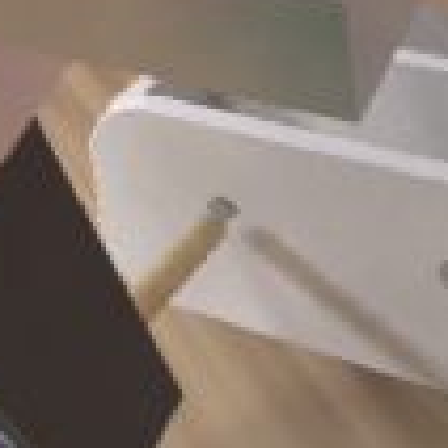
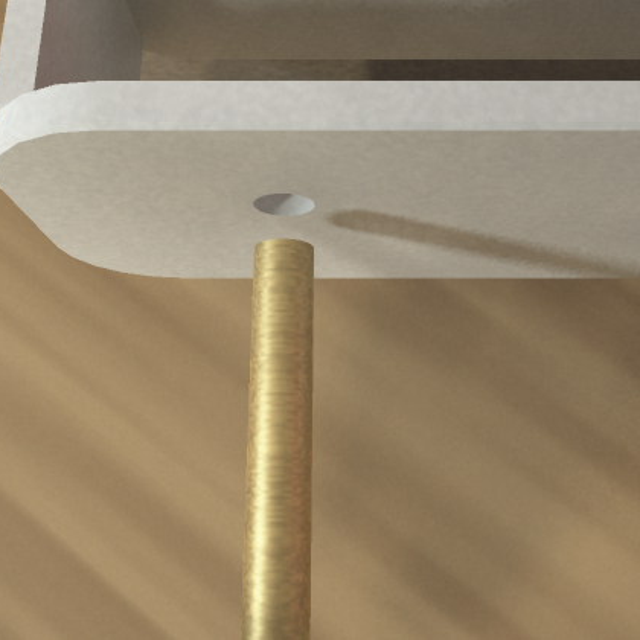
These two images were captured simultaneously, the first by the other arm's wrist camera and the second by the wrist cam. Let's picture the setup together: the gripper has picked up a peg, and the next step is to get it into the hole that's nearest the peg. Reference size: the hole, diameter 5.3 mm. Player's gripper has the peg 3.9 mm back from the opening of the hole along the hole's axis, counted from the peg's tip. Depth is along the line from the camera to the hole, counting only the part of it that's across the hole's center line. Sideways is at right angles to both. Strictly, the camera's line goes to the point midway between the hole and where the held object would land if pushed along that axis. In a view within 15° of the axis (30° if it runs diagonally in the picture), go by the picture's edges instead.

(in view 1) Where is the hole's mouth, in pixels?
[223, 211]

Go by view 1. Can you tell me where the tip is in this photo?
[211, 226]

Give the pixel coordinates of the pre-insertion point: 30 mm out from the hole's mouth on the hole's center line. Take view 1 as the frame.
[113, 334]

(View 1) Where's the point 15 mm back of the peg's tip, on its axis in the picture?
[158, 285]

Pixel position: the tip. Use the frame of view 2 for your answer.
[284, 248]

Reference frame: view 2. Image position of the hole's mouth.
[284, 204]

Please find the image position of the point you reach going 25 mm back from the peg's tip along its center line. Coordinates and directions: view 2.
[276, 570]

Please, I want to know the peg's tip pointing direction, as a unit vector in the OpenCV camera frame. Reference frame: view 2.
[0.00, -0.94, 0.35]

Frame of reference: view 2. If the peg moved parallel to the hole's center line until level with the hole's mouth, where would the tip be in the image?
[285, 205]

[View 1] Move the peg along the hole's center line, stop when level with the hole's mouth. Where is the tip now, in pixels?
[223, 212]

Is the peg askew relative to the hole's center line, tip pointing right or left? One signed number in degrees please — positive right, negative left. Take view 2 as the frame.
0

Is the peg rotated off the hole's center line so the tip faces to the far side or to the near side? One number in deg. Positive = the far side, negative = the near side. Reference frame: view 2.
0
